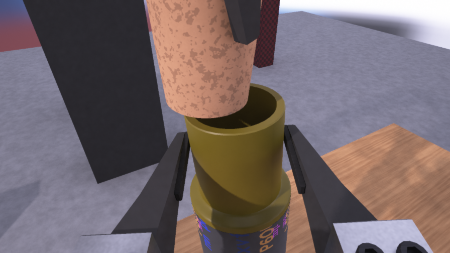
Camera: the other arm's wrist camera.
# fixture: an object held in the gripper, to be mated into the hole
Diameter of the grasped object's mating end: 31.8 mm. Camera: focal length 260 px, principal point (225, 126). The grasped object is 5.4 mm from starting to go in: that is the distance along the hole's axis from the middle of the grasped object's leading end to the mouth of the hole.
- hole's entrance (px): (233, 104)
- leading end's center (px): (207, 96)
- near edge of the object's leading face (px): (207, 118)
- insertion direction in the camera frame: [0.08, 0.82, 0.57]
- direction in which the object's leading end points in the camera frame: [-0.02, 0.82, 0.57]
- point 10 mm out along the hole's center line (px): (231, 79)
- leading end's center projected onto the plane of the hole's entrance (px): (209, 109)

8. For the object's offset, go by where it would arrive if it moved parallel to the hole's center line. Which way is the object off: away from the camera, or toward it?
toward

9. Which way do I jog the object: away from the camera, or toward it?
away

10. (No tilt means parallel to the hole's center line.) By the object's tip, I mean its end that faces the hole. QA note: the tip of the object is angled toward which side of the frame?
Left

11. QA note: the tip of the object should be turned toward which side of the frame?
Right

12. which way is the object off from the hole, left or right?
left

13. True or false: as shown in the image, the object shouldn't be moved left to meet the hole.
True
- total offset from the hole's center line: 10 mm
